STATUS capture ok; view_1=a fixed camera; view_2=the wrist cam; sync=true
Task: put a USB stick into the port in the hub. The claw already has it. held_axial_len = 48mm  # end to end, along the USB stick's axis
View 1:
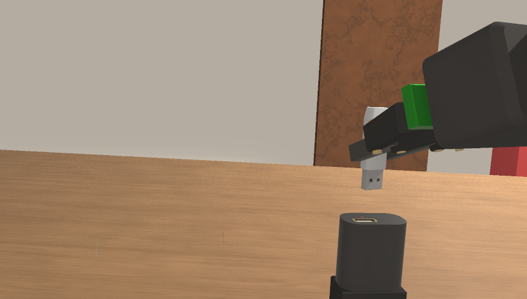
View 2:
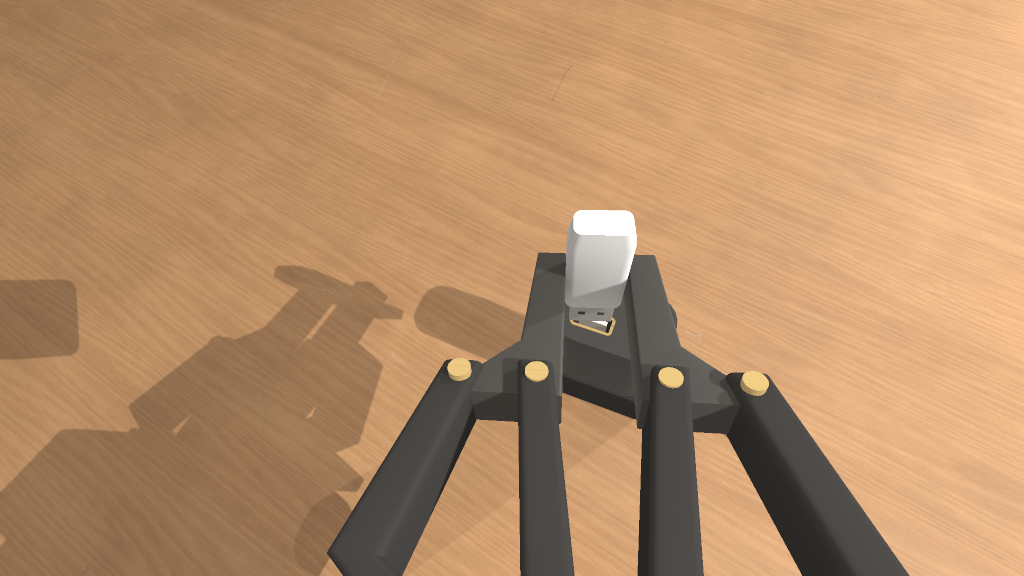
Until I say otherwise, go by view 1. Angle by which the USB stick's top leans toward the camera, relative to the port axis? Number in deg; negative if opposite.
0
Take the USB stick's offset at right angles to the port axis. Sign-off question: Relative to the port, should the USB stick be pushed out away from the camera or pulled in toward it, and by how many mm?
Out away from the camera, 6.6 mm
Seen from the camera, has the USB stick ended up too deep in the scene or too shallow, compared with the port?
Too shallow
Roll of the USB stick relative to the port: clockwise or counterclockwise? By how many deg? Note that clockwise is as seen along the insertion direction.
counterclockwise, 18°
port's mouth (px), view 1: (364, 220)
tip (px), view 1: (371, 188)
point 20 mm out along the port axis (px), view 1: (367, 187)
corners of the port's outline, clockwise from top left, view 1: (353, 219), (373, 219), (375, 221), (356, 221)
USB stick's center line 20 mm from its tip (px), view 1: (374, 155)
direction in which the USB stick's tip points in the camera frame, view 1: [-0.04, 0.99, 0.15]
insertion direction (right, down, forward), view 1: [-0.04, 0.99, 0.15]
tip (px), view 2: (589, 313)
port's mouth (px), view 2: (592, 321)
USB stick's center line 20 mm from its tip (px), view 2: (594, 282)
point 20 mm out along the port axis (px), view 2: (596, 295)
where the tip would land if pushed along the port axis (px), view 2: (586, 339)
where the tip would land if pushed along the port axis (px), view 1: (368, 223)
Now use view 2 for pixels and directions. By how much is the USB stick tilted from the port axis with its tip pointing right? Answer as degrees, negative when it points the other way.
0
